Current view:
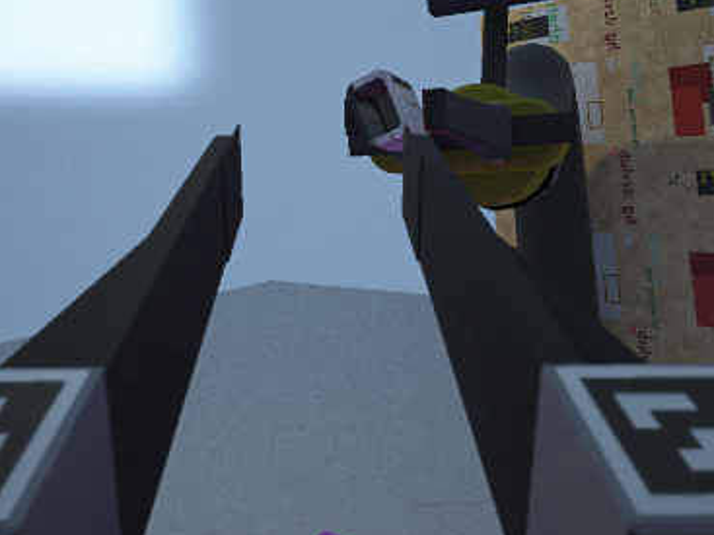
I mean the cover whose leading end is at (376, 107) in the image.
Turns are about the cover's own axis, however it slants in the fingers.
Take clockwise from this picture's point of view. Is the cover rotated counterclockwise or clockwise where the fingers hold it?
Counterclockwise
